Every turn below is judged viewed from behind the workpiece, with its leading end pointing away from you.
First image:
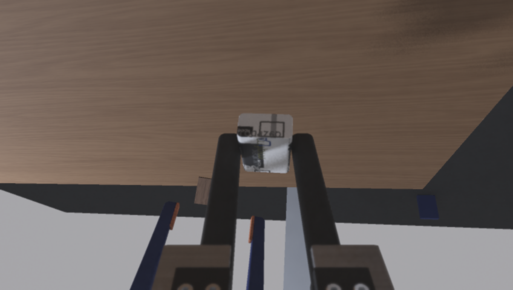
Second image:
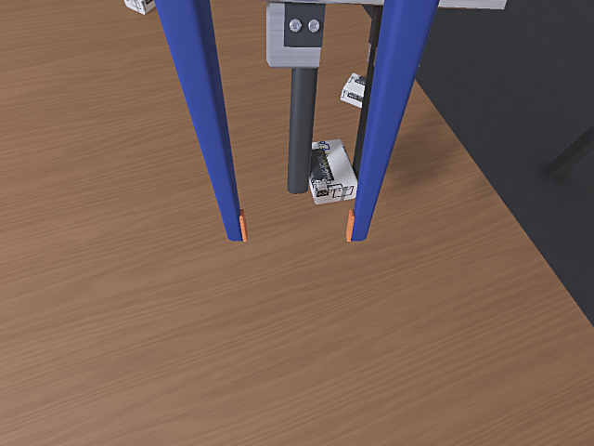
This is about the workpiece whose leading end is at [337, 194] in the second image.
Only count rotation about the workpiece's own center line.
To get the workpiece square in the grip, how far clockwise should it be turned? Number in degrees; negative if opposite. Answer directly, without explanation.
-4

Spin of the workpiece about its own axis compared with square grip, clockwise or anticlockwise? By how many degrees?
4 deg clockwise
